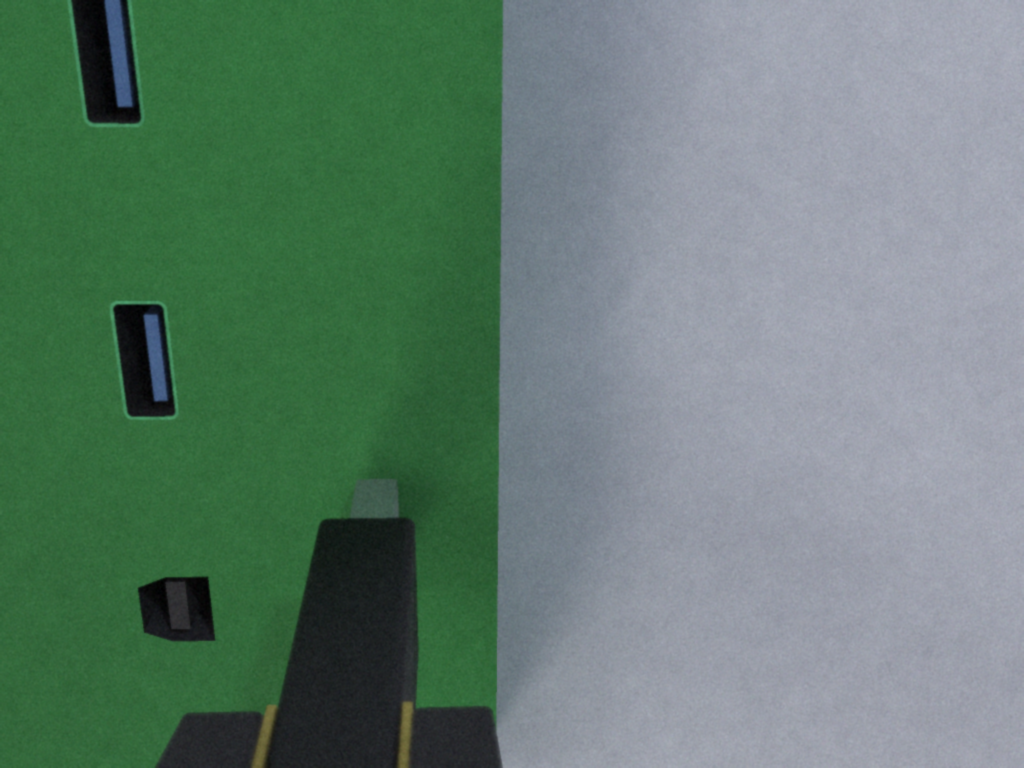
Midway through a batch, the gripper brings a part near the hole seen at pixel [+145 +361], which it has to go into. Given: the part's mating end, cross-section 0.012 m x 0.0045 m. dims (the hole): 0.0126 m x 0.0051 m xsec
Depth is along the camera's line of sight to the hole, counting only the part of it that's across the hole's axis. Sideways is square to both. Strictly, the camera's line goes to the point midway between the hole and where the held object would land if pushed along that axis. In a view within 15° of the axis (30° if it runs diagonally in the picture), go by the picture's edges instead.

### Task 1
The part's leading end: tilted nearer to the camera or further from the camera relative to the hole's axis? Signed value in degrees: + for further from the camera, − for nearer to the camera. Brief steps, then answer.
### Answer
If it were straight, the part would be seen about 30° from end-on
It's seen about 32° from end-on
Its rear end leans 32 - 30 = 2° further from the camera, so its leading end points nearer to the camera
Answer: -2
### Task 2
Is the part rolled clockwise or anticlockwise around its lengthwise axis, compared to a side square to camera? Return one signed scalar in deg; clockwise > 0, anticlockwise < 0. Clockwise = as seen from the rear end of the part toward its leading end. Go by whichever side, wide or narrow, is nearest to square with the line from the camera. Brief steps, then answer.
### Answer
Across its leading end, its midline runs from (358, 525) to (399, 525)
Square to the camera, that would run from (358, 523) to (399, 527)
So it's rolled about 8° anticlockwise
Answer: -8
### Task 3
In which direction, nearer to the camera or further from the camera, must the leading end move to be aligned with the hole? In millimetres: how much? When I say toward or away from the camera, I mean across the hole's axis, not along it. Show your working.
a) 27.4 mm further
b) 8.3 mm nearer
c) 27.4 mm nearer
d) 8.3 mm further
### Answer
Leading end at (378, 525), hole at (145, 361)
Gap along the axis ≈ 1.5 mm
Pushed straight in, it lands at (379, 518)
Its miss has a component of 68.9 px further from the camera
Scale that way ≈ 8.3 px/mm
Offset = 68.9 / 8.3 = 8.3 mm
Answer: b
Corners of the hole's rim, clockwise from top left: (112, 303), (163, 303), (176, 416), (127, 416)
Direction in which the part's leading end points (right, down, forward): [-0.05, -0.41, 0.91]
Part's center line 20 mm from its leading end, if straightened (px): (364, 632)
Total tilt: 2°
